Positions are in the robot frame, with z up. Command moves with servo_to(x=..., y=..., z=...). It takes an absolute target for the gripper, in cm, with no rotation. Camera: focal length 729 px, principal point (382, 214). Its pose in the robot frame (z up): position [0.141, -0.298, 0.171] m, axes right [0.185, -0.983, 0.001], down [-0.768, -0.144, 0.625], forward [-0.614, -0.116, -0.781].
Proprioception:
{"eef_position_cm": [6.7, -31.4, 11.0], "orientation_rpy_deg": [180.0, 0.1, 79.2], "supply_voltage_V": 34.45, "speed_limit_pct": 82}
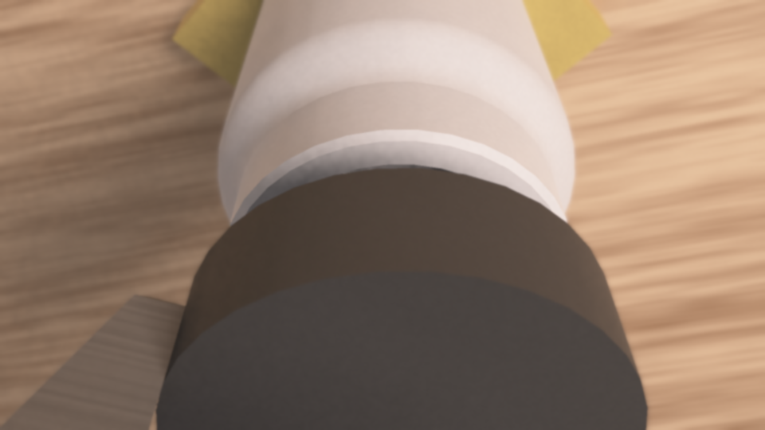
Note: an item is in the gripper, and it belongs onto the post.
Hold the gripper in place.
servo_to(x=6.7, y=-31.4, z=11.0)

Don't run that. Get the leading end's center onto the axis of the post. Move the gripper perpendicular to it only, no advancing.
servo_to(x=6.8, y=-31.4, z=11.0)
